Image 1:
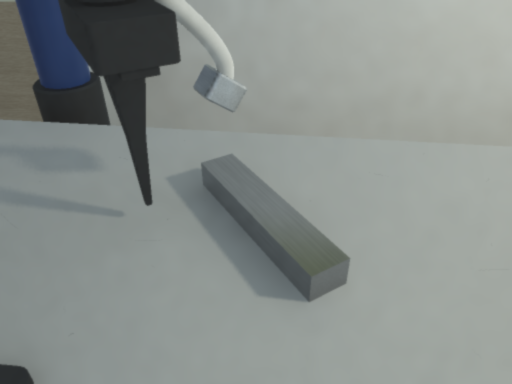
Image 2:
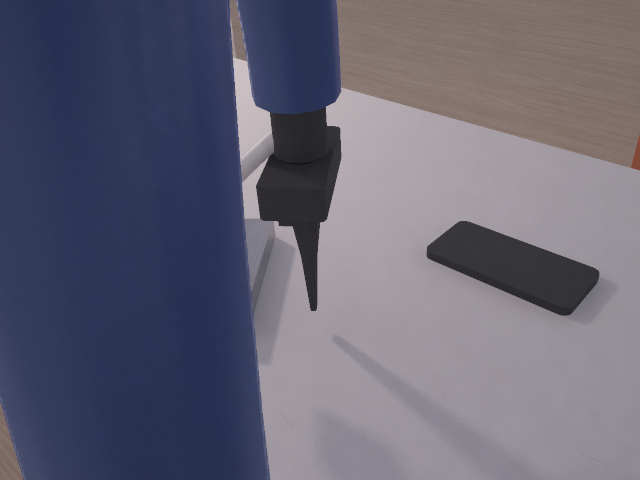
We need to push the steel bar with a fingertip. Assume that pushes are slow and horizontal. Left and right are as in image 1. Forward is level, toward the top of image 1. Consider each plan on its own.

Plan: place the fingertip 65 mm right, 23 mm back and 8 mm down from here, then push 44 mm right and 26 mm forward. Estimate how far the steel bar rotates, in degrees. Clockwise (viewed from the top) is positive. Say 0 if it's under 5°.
22

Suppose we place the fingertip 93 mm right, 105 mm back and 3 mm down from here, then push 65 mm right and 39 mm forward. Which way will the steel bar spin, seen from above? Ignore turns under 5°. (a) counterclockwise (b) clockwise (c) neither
a

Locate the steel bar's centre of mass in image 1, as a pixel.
(263, 215)

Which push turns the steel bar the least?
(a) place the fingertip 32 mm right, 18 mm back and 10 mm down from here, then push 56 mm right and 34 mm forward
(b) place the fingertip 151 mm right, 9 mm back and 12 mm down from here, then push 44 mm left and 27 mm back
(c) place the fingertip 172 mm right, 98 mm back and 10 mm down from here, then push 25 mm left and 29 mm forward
(c)

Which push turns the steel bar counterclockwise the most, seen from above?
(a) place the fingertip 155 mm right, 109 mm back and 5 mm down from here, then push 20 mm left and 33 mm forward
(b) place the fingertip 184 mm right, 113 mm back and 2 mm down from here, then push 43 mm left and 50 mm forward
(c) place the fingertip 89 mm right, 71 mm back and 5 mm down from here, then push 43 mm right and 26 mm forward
(c)

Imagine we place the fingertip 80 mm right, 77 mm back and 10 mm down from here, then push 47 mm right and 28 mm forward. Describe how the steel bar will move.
It slides, and turns counterclockwise by about 15° (seen from above).

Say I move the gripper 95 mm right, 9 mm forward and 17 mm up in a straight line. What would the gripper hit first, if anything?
Nothing

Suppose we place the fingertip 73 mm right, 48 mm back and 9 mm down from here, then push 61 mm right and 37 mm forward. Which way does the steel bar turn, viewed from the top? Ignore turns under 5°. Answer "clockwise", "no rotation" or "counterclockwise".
counterclockwise

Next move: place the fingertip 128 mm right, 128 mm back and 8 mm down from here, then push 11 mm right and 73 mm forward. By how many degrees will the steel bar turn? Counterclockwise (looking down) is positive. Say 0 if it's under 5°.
11

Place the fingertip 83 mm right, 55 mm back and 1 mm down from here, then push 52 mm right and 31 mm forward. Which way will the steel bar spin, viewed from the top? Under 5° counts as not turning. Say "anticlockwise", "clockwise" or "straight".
anticlockwise
